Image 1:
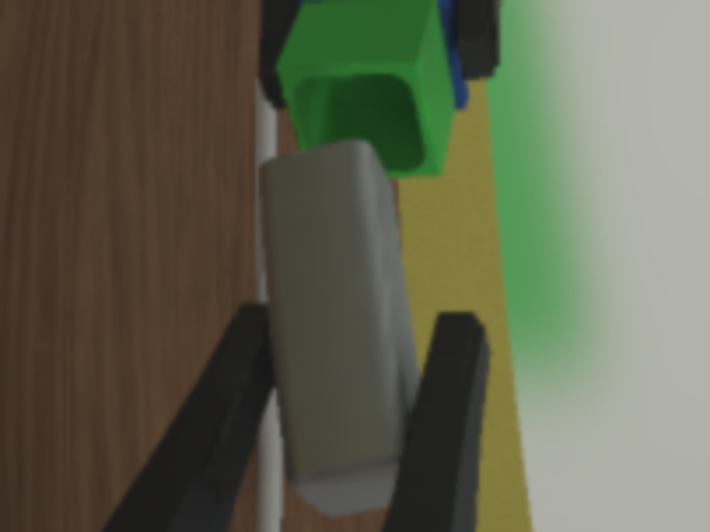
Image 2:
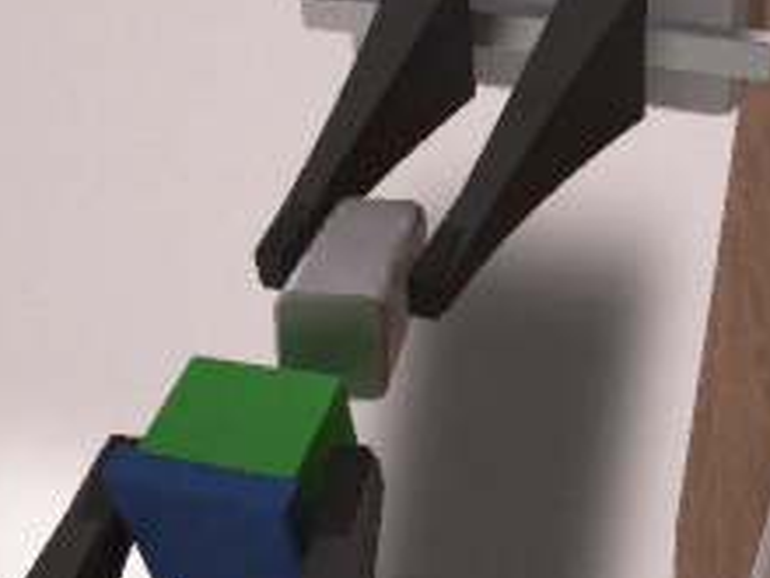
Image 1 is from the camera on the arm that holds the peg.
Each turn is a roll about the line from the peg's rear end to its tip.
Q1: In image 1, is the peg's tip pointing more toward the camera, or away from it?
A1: Away
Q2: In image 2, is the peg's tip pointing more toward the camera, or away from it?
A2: Toward
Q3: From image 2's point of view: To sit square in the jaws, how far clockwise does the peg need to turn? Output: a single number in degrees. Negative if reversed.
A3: 1
